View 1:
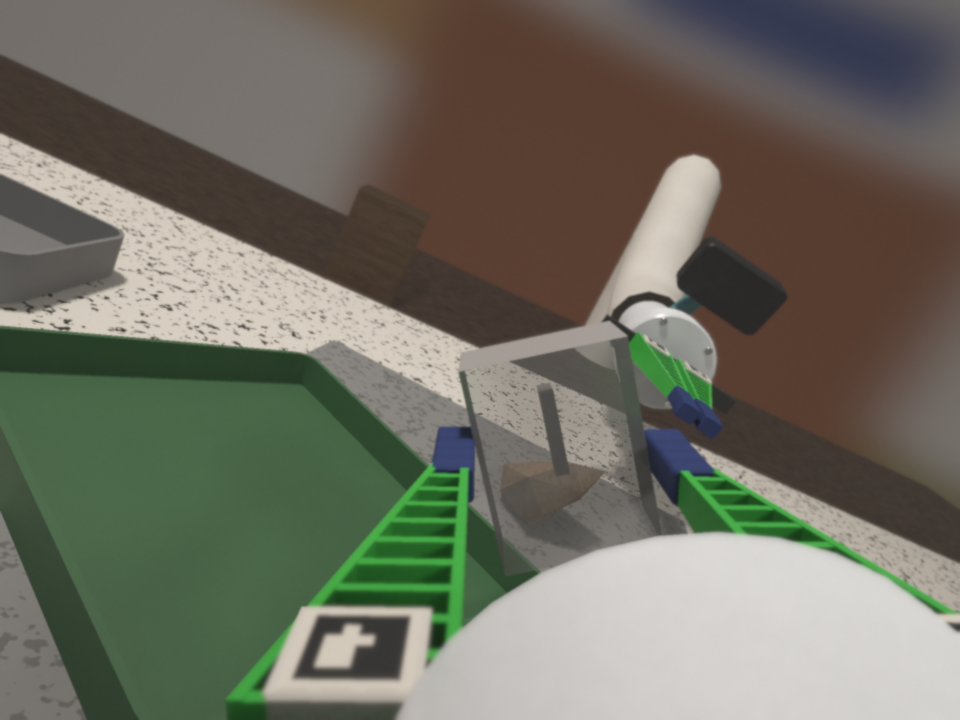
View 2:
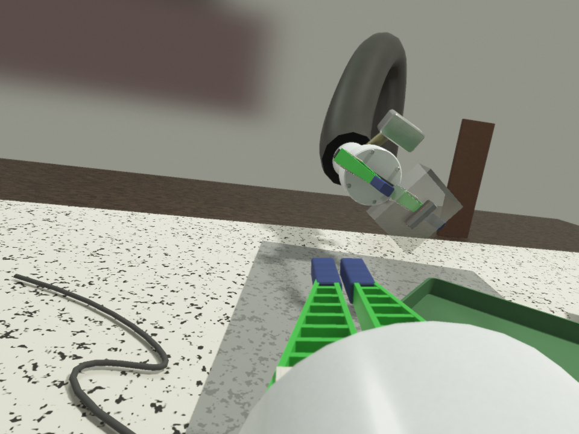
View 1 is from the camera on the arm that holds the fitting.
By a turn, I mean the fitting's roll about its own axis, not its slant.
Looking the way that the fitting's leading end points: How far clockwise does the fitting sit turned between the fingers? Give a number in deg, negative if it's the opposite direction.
-13
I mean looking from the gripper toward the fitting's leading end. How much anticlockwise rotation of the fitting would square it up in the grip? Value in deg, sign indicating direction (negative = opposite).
-13
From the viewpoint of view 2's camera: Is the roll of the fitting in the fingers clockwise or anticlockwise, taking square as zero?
Clockwise
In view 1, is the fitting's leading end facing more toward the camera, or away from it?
Away
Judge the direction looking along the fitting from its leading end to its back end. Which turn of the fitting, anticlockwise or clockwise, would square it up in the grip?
Anticlockwise
